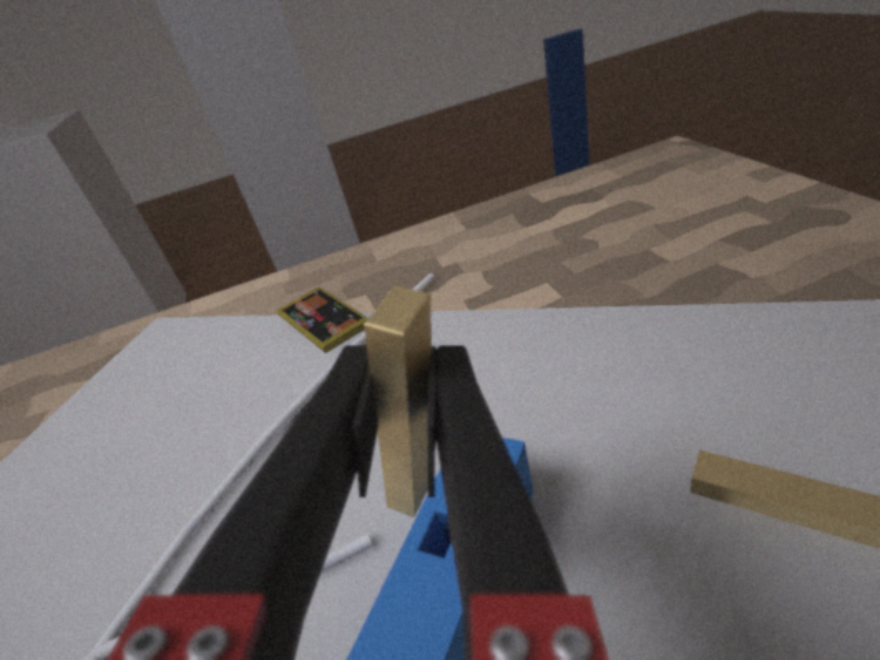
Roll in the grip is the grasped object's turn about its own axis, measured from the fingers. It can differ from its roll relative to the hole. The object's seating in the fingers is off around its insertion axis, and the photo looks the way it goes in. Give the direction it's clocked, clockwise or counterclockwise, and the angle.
clockwise, 22.1°
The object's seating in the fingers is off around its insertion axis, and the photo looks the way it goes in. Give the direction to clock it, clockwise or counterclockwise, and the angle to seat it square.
counterclockwise, 22.1°
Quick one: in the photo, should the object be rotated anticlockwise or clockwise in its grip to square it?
It should be rotated anticlockwise in its grip.
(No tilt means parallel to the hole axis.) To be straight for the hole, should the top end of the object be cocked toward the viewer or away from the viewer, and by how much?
Away from the viewer, 9.2°
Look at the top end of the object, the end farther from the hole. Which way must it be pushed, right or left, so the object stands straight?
Left
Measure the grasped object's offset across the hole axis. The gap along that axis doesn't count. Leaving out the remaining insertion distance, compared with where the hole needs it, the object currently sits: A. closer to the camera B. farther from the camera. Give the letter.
A
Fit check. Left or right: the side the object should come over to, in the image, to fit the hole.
Right
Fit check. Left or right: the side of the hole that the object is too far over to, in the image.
Left
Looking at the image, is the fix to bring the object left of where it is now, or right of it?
The fix is to bring it right.
